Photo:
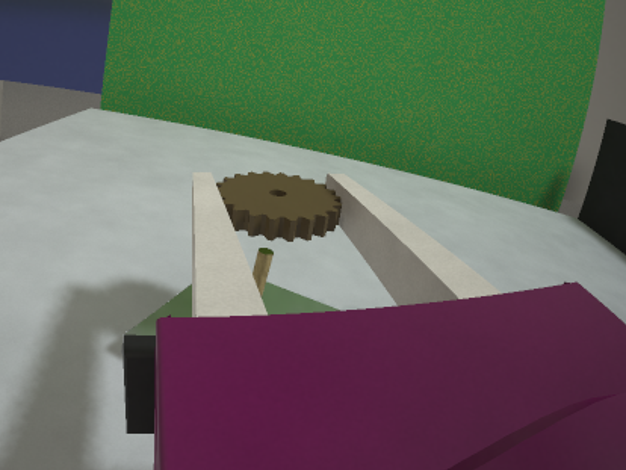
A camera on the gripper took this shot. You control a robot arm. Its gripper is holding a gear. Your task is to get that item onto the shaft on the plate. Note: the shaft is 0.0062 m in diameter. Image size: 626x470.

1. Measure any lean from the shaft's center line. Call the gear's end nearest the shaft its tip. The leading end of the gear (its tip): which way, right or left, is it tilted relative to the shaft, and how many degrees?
Right, 6.4°
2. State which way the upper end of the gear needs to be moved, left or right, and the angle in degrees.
Right, 6.4 degrees
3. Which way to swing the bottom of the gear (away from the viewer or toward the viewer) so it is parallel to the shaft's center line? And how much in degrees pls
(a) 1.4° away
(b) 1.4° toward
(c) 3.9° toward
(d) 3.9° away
c
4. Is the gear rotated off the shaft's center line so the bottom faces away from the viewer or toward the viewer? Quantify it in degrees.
3.9° away
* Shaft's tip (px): [266, 251]
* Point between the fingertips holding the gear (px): [269, 187]
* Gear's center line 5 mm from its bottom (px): [277, 199]
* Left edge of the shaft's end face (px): [258, 249]
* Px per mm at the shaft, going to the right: 2.6
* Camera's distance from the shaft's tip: 18.3 cm
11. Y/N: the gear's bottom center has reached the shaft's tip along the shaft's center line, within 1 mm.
No
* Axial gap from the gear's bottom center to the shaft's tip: 16.4 mm
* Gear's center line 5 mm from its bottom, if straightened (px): [278, 199]
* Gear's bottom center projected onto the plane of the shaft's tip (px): [266, 251]
